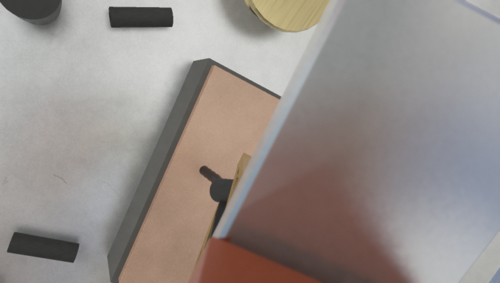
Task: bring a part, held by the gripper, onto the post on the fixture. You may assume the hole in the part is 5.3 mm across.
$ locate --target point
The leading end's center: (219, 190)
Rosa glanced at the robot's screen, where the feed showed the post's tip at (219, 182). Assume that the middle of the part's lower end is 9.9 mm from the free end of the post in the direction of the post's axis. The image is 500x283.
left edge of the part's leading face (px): (209, 191)
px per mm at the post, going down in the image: 2.2
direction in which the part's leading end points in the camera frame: [-0.57, 0.04, 0.82]
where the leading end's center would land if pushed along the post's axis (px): (212, 184)

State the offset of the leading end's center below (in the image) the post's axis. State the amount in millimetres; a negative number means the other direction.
0.5

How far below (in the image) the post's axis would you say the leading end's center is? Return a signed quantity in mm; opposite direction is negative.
0.5

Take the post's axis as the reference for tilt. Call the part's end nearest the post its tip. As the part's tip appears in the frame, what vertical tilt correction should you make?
Tip tilted up

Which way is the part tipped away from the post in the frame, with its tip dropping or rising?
dropping

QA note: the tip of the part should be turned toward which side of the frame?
Right

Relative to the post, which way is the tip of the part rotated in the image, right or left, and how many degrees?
Left, 12 degrees
